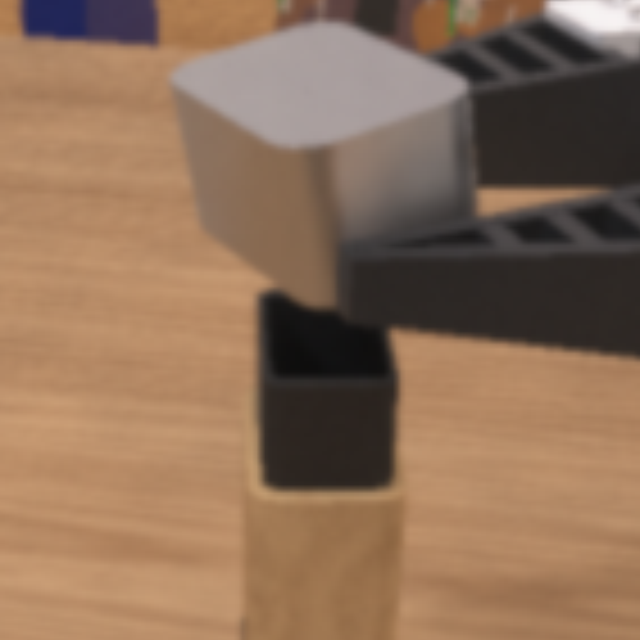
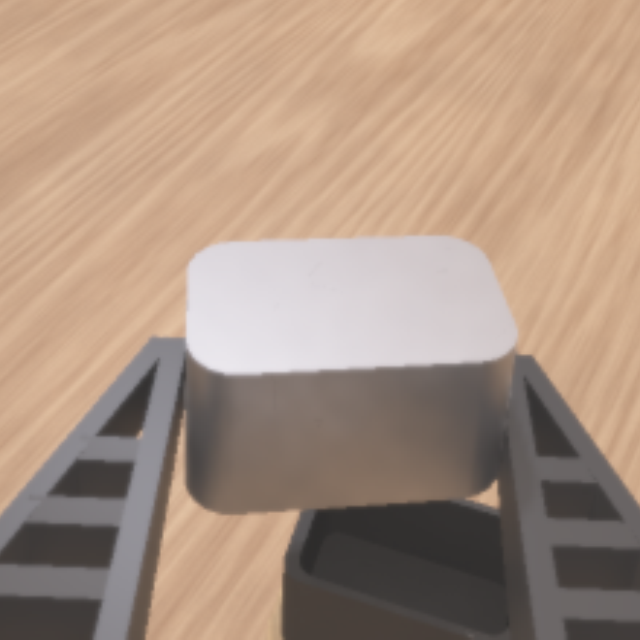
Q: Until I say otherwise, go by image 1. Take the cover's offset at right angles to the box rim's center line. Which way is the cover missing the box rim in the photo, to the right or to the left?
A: It's missing it to the right.
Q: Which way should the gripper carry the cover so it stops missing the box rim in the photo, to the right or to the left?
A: It should carry it to the left.
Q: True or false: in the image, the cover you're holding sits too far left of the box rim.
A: False
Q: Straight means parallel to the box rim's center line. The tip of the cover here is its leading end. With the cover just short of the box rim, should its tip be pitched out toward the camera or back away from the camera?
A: Out toward the camera
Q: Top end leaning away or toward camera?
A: toward
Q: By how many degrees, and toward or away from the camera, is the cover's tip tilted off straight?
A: 4 degrees, away from the camera.
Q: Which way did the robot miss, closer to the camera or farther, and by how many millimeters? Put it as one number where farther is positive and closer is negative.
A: -10.8 mm
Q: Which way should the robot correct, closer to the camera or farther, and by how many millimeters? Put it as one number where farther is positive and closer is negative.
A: +10.8 mm
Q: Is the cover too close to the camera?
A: Yes.
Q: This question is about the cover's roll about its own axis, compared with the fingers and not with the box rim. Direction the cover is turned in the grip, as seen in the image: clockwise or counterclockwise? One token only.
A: counterclockwise
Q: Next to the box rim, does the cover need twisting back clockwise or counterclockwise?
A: clockwise
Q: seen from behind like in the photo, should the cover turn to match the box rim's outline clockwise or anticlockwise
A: clockwise
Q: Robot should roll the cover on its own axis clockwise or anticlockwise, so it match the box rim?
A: clockwise
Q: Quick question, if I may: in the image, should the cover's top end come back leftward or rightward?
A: It should come back 10° rightward.
